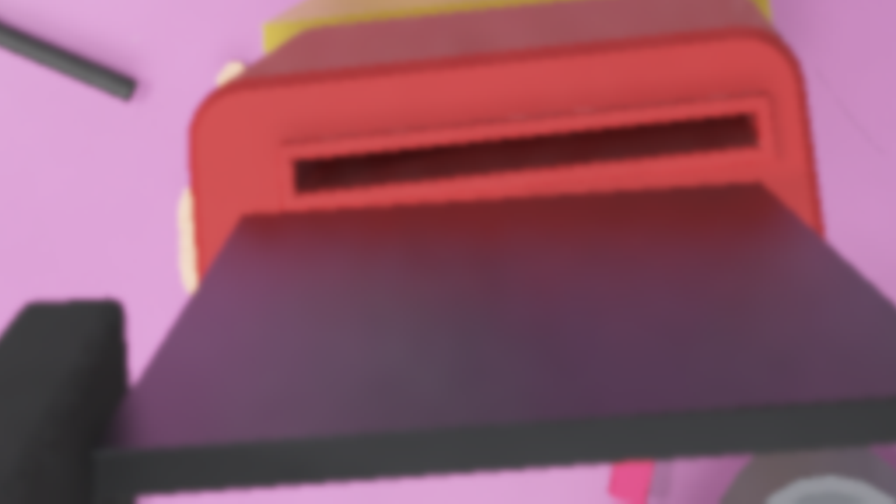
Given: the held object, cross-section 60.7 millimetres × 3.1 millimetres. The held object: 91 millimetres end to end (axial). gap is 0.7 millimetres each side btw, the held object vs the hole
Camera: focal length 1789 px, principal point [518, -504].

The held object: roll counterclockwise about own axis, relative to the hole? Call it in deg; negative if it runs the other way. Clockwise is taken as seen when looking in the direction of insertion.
-3
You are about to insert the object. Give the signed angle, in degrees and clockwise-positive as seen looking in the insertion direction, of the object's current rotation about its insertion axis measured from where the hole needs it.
+3°
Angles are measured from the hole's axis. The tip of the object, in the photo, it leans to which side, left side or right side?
left
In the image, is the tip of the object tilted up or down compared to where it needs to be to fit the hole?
down
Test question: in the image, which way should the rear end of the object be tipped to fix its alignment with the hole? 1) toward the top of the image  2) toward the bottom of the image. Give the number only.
2
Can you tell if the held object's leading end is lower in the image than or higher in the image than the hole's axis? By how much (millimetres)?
1.5 mm lower
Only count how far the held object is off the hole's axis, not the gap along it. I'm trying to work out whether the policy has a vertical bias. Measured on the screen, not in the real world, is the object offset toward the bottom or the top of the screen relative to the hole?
Bottom
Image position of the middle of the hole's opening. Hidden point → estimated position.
[525, 153]
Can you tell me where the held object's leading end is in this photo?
[503, 210]
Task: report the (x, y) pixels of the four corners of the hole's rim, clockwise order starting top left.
[292, 159], [756, 111], [761, 146], [294, 194]
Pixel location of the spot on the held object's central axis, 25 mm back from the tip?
[511, 252]
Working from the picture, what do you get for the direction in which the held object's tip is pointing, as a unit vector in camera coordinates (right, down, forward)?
[-0.04, 0.22, 0.98]
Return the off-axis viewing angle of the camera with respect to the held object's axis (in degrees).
9
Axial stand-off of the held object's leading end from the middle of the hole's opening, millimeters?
Can't tell exactly from nearly end-on: about 25 to 51 mm. A side view would settle it.
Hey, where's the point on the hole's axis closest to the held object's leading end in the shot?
[514, 196]
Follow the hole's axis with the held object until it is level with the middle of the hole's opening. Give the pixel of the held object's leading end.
[516, 164]
